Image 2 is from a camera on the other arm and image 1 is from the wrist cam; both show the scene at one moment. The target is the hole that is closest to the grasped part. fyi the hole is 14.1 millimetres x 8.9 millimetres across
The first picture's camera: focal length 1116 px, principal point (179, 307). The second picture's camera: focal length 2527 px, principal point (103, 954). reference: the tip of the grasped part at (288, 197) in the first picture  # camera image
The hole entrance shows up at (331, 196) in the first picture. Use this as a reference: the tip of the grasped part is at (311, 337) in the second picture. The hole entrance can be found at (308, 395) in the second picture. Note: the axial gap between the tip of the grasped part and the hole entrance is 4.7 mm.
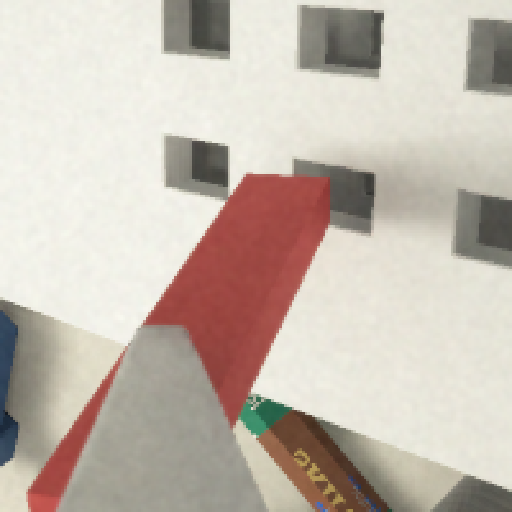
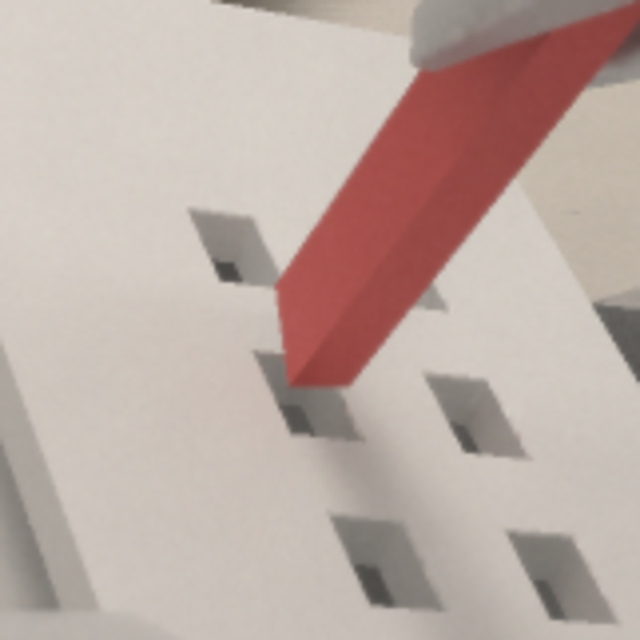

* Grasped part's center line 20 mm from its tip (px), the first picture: (254, 256)
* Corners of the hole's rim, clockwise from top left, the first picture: (294, 159), (373, 174), (370, 234), (293, 216)
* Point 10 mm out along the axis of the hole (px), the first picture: (289, 209)
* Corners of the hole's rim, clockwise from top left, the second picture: (255, 352), (323, 360), (362, 440), (292, 432)
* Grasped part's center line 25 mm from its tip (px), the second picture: (394, 223)
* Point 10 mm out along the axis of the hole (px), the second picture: (342, 323)
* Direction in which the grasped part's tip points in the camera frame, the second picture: [-0.26, 0.24, 0.93]
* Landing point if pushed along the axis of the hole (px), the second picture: (295, 370)
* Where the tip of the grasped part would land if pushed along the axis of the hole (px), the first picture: (307, 191)

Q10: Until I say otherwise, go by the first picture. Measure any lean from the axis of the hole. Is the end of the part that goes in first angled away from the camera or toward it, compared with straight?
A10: away

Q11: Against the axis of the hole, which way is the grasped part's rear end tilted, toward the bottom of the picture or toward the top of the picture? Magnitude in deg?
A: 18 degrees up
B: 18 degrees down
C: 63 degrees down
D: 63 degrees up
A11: B

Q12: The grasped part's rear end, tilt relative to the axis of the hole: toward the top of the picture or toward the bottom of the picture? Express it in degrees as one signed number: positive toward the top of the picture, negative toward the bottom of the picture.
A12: -18

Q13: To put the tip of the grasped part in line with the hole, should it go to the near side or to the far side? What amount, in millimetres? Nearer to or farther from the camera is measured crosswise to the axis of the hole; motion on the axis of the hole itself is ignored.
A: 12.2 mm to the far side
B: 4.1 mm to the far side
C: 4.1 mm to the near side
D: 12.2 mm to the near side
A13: C

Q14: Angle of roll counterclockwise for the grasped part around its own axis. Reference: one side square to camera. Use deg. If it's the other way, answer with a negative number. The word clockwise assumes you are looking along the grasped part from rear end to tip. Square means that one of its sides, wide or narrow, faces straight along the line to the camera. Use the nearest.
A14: 29

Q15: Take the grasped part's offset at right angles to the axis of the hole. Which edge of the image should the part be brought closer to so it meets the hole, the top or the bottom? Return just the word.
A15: bottom

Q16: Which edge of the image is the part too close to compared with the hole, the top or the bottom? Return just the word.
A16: top
